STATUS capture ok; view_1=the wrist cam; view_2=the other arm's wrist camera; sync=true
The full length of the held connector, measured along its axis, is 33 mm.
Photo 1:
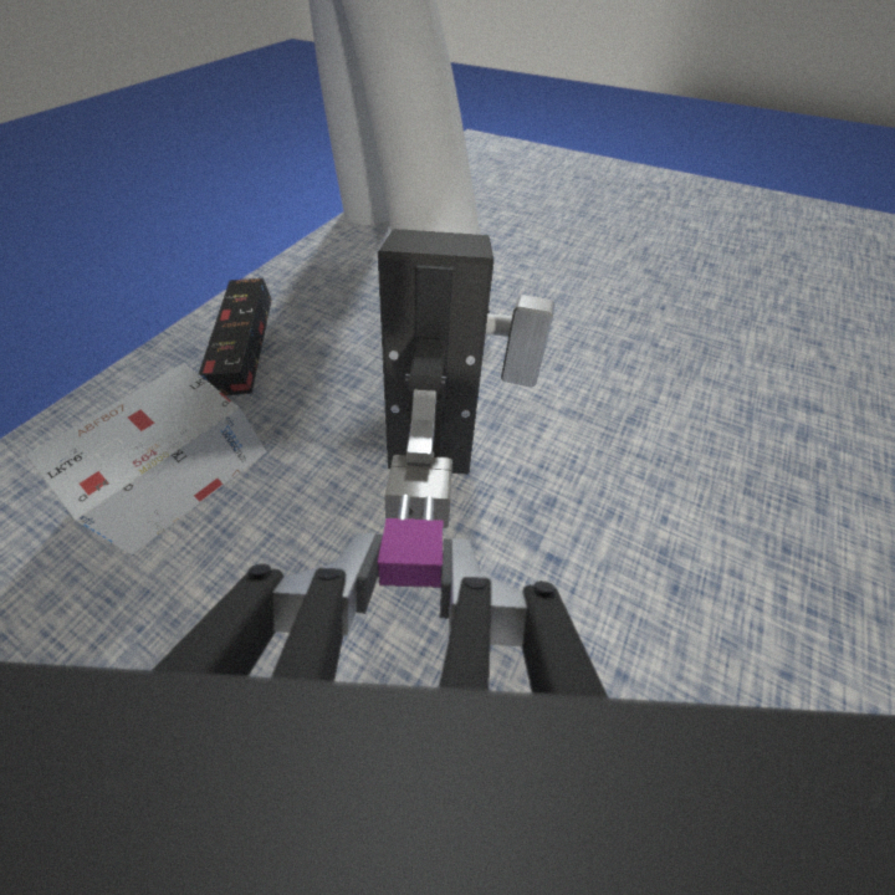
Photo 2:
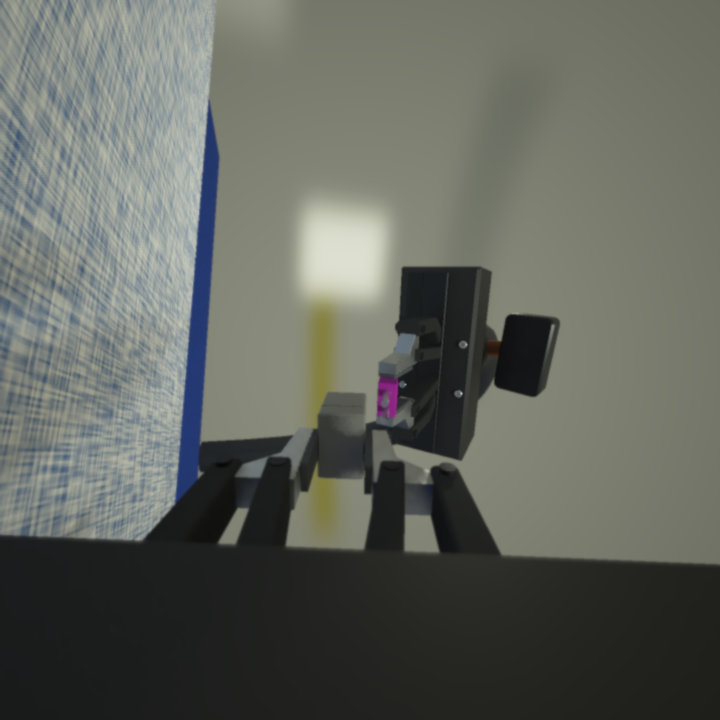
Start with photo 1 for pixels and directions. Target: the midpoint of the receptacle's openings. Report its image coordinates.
(417, 512)
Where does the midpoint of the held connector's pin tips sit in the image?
(417, 498)
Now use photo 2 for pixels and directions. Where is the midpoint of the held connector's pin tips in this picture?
(384, 412)
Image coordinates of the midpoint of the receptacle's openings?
(345, 420)
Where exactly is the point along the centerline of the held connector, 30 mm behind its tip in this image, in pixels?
(388, 390)
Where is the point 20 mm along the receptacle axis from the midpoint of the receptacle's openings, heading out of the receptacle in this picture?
(348, 403)
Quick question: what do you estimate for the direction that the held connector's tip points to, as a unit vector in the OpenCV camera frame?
[-0.15, 0.24, -0.96]
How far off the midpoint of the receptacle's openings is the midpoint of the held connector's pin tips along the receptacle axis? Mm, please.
8.4 mm
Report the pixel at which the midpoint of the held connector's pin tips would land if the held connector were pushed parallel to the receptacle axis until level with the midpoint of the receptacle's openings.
(385, 420)
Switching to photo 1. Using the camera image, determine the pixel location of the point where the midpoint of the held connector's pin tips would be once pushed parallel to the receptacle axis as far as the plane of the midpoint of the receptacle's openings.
(419, 481)
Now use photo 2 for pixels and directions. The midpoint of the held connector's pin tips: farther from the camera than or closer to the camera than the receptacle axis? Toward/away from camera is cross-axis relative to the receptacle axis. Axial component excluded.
closer
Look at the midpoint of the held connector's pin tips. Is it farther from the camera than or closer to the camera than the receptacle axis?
closer
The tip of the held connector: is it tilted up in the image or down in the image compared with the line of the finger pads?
down
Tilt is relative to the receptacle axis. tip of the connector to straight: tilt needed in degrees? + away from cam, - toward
-2°
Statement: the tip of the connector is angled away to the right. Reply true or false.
false
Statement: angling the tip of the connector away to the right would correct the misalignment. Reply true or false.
true
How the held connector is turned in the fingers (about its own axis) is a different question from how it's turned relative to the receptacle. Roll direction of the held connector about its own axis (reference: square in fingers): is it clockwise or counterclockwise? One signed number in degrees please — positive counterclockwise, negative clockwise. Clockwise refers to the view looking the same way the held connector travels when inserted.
0
